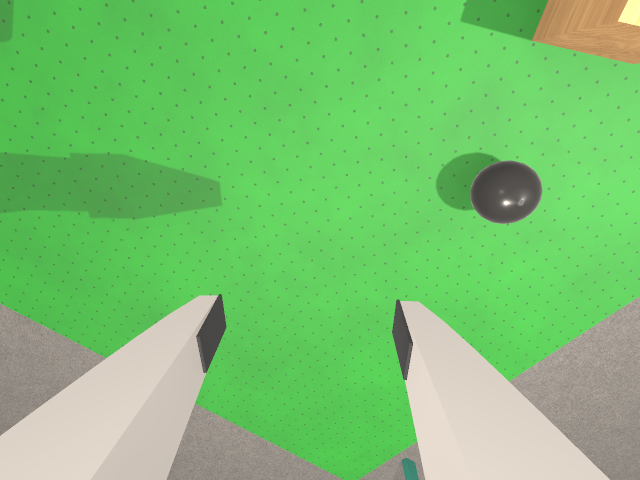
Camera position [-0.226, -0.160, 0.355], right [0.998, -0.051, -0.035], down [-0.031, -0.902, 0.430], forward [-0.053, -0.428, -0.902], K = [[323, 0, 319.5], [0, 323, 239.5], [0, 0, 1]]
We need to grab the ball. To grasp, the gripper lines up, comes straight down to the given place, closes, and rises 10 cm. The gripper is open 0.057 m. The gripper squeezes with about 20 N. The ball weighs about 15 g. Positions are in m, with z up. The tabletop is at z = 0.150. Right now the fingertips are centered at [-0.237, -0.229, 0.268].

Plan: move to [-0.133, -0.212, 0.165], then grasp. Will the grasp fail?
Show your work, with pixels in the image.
Open fingertips: [445, 174] and [544, 176]
Their height above the table: 0.015 m
Way in: clear.
The fingers overlap it by 0.022 m from their tips.
Width at the pads: 0.035 m
Once gripped, the pads press on it about 10° from head-on.
Weight: about 15 g
Center of mass: [504, 192], 0.009 m horizontally from the middle of where it's gripped
The pads can hold that.
Answer: No
